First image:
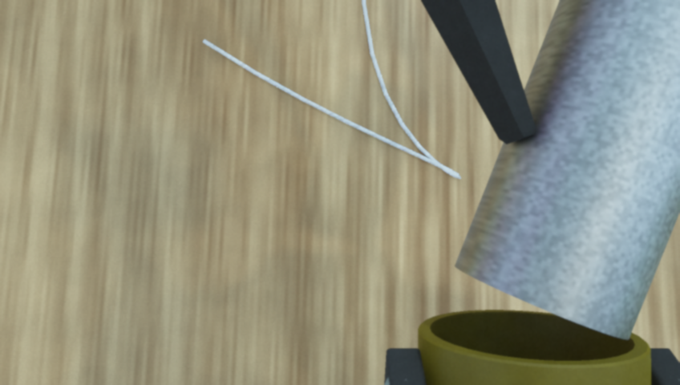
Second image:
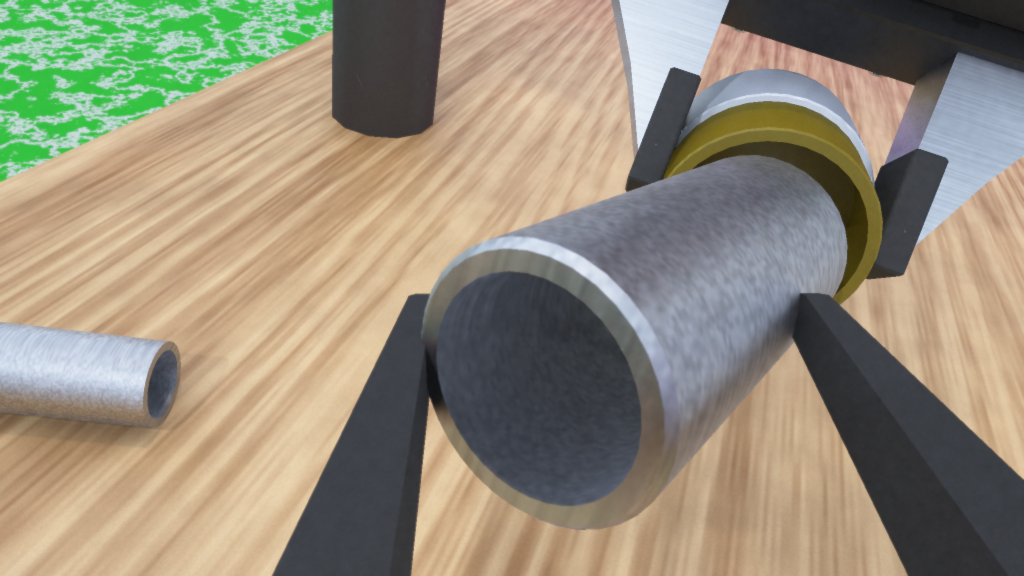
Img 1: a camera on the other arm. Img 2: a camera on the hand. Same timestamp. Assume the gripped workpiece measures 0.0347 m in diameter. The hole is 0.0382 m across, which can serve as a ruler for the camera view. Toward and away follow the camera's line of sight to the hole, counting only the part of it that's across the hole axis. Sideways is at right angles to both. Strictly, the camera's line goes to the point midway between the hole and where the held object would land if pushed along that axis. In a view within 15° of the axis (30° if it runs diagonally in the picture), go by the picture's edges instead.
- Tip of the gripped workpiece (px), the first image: (536, 299)
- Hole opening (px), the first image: (525, 331)
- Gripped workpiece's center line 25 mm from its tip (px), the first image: (581, 184)
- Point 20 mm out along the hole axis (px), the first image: (525, 232)
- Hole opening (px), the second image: (759, 236)
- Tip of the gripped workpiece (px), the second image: (747, 247)
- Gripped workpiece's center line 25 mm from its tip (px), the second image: (694, 282)
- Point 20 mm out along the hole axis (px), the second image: (760, 283)
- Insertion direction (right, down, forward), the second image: [0.29, -0.46, 0.84]
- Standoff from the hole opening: 6.5 mm
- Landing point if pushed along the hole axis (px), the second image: (747, 234)
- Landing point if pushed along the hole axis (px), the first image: (536, 331)
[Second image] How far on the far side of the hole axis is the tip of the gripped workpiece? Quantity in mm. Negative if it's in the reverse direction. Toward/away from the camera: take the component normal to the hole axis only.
-0.6
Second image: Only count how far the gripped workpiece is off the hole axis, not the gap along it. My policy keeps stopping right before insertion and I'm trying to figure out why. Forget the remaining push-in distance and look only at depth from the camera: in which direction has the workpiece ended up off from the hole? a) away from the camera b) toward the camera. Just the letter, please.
b
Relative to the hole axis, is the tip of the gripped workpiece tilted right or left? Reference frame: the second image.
Right
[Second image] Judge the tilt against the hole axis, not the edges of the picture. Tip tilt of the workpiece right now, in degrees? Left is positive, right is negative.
-18.5°
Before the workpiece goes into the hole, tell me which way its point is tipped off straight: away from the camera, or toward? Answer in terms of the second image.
Away
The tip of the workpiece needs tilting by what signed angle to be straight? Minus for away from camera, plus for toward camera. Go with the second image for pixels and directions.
+11.0°
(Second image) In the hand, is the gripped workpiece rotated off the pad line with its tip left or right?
Right
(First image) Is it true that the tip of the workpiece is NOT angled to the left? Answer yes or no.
no
